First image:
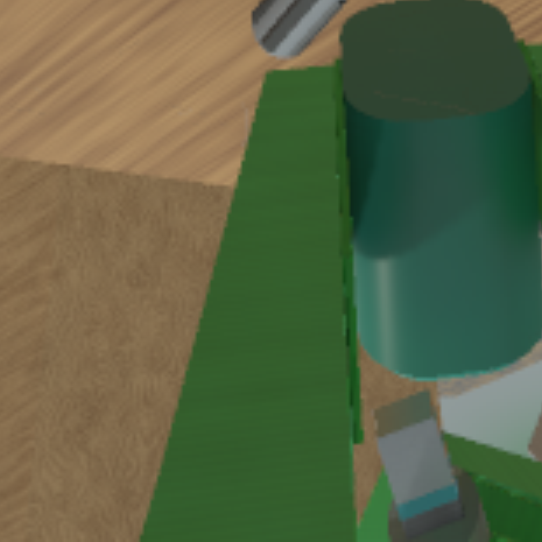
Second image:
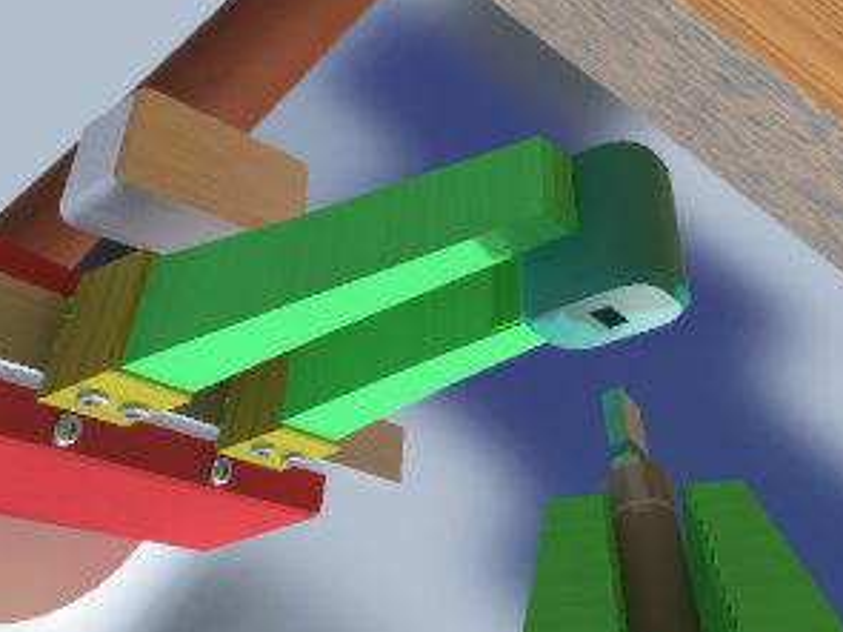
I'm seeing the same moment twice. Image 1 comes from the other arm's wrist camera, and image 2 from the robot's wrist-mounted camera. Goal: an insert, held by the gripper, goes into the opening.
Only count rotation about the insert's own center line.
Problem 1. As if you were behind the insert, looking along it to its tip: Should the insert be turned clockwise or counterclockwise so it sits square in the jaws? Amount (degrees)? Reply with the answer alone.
Clockwise, 28°
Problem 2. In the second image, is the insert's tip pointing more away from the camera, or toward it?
Away
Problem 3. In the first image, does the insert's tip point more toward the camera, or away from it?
Toward
